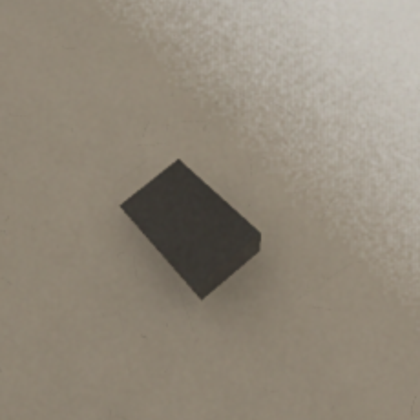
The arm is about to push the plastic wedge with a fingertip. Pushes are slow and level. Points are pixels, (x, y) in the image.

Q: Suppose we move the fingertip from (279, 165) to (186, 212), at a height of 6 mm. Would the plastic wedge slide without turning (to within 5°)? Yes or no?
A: No

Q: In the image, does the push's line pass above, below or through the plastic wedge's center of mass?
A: Above it

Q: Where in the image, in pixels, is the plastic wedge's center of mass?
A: (199, 235)

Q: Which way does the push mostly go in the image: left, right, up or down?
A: left
